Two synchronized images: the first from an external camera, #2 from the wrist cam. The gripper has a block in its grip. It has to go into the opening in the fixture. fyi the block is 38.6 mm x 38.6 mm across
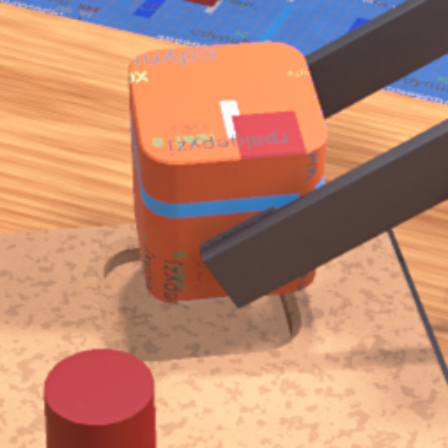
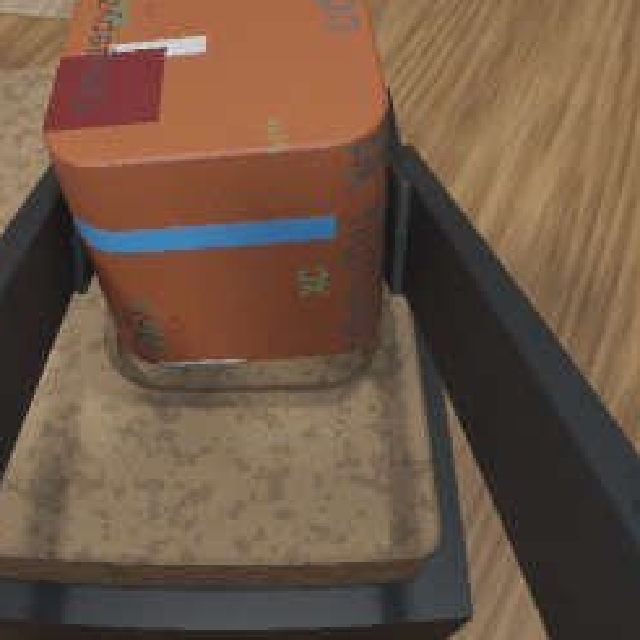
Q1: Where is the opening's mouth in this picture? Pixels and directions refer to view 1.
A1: (196, 291)
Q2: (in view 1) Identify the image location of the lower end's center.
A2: (223, 239)
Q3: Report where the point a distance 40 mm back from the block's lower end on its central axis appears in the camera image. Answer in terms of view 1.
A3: (225, 102)
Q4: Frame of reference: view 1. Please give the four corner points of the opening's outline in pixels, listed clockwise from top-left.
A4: (100, 243), (268, 231), (299, 342), (115, 358)
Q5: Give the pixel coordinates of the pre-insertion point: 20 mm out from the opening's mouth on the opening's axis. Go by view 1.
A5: (197, 223)
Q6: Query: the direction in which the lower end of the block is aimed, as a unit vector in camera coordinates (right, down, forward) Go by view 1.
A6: [-0.05, 0.73, 0.68]
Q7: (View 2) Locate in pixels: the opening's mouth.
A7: (241, 275)
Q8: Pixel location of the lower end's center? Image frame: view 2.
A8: (249, 256)
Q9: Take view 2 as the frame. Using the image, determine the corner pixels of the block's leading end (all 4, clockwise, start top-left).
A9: (139, 177), (358, 160), (384, 350), (119, 366)
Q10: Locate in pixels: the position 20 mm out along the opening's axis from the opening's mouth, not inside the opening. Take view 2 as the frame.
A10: (240, 198)
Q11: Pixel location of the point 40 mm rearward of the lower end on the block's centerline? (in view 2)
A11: (214, 49)
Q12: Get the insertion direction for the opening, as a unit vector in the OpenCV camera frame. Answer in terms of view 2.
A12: [0.01, 0.70, 0.72]
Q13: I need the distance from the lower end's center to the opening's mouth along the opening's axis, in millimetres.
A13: 13.7 mm
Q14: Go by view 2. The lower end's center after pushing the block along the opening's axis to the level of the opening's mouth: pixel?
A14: (248, 305)
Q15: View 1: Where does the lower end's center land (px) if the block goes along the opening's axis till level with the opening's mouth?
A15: (222, 285)
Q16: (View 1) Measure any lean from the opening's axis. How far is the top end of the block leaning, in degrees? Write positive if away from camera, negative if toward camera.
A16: -6.1°
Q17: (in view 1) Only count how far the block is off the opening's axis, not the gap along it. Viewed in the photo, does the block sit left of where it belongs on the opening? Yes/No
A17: No
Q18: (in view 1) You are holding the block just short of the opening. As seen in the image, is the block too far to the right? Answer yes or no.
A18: Yes
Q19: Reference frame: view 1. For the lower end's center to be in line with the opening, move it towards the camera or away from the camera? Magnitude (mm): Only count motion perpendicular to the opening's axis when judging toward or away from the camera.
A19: Towards, 2.2 mm
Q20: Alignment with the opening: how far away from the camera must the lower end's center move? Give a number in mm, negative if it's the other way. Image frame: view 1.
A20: -2.2
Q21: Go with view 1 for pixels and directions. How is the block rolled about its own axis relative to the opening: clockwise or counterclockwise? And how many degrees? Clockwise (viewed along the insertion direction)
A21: 0.0 degrees
